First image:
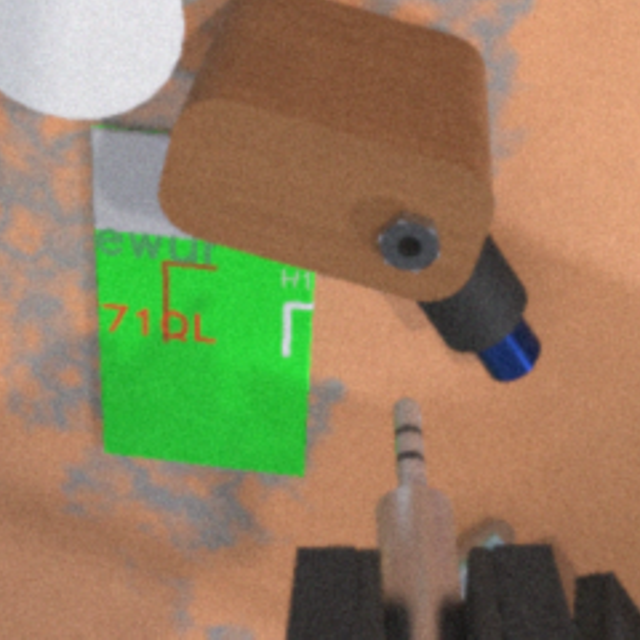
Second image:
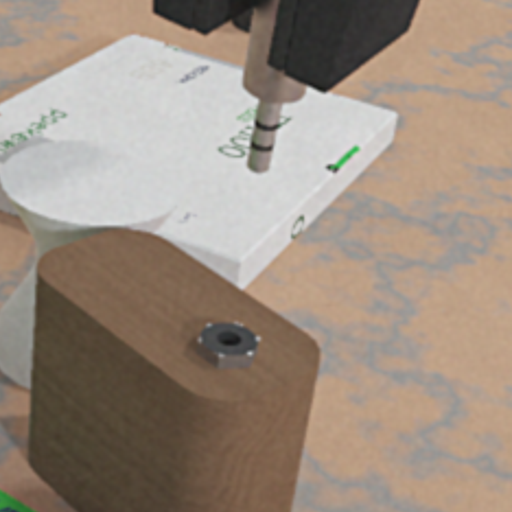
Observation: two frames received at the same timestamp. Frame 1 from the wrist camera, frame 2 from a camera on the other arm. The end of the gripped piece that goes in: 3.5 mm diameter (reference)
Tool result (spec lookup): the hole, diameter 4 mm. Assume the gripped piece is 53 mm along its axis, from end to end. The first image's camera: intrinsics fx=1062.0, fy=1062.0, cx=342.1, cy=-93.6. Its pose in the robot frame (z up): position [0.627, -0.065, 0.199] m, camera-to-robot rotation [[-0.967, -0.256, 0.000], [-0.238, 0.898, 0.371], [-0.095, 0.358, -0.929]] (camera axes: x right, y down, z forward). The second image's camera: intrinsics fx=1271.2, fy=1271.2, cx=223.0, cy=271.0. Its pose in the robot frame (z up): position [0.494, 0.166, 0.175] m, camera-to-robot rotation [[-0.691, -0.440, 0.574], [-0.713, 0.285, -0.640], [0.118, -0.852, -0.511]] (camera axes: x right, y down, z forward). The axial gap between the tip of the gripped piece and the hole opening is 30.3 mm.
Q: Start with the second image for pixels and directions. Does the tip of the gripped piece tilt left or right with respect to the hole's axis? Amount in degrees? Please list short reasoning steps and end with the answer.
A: Tip at (257, 168)
10 mm back along its center line: (268, 110)
If it were straight, that would be at (266, 105)
The difference has a component of 3.0 px right
At about 7.15 px/mm, that's 3.0 / 7.15 = 0.4 mm
Its tail end leans asin(0.4 / 10) = 2° that way, so its tip points left
Answer: Left, 2 degrees
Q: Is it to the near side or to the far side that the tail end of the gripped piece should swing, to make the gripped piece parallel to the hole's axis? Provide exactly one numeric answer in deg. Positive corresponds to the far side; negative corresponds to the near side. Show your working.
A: Tip at (257, 168)
10 mm back along its center line: (268, 110)
If it were straight, that would be at (266, 105)
The difference has a component of 4.3 px to the near side
At about 2.84 px/mm, that's 4.3 / 2.84 = 1.5 mm
Its tail end leans asin(1.5 / 10) = 9° that way, so its tip points to the far side
Answer: +9
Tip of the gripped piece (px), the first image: (406, 404)
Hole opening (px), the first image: (409, 247)
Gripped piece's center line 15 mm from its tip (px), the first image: (414, 518)
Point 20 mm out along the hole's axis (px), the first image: (403, 342)
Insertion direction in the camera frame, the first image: [0.10, -0.36, 0.93]
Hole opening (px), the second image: (229, 339)
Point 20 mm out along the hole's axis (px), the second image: (245, 228)
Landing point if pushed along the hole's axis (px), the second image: (231, 341)
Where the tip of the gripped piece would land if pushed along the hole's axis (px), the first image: (413, 248)
